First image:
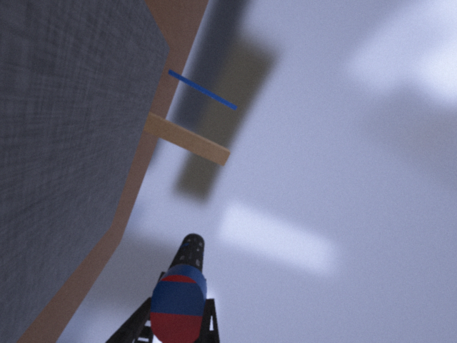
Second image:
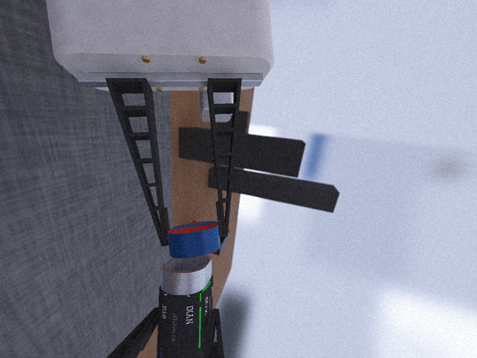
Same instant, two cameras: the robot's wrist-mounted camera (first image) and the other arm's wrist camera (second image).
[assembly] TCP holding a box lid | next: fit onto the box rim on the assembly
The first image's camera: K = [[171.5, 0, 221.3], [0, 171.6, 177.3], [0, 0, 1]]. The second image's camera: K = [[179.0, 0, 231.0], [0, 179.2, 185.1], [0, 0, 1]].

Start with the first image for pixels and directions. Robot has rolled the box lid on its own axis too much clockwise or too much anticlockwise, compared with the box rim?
anticlockwise

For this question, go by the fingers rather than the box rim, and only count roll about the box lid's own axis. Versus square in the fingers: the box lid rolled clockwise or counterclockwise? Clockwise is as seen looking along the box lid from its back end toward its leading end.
clockwise

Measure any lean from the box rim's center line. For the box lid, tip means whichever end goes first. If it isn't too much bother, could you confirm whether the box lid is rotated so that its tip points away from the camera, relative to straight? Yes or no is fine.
No

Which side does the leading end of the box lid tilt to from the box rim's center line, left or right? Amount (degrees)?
7° right

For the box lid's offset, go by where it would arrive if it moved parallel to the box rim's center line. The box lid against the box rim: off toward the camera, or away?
toward the camera

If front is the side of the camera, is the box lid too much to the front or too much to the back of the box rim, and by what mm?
Too much to the front, 6 mm.
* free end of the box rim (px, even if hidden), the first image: (178, 296)
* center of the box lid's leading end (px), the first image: (183, 295)
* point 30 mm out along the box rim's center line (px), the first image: (169, 325)
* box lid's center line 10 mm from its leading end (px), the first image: (179, 304)
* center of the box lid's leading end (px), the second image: (196, 247)
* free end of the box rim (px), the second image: (188, 261)
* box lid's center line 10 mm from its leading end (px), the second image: (195, 234)
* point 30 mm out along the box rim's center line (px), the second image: (189, 219)
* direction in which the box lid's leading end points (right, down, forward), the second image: [0.11, 0.99, -0.05]
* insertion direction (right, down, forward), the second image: [-0.01, 1.00, -0.07]
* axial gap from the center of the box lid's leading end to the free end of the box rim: 9 mm
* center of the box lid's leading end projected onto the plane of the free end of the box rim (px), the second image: (196, 258)
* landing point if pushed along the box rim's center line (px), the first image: (184, 289)

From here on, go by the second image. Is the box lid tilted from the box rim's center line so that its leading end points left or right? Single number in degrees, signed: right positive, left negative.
7

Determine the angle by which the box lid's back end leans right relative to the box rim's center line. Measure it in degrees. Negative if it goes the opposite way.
-7

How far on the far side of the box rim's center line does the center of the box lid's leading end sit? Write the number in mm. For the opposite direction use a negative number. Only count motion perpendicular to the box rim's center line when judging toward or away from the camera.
5
